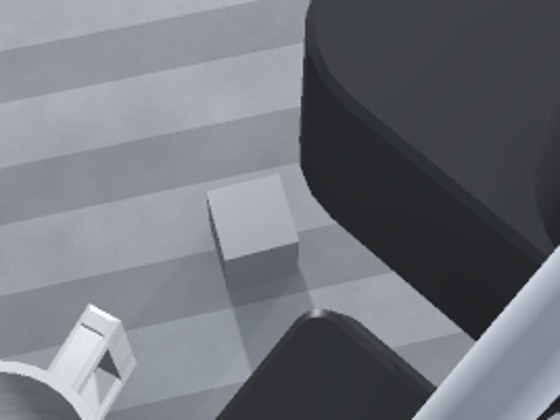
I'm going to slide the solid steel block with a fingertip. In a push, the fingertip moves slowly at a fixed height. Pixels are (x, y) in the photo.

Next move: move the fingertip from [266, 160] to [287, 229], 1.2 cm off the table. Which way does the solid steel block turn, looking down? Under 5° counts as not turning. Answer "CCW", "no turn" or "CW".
CW
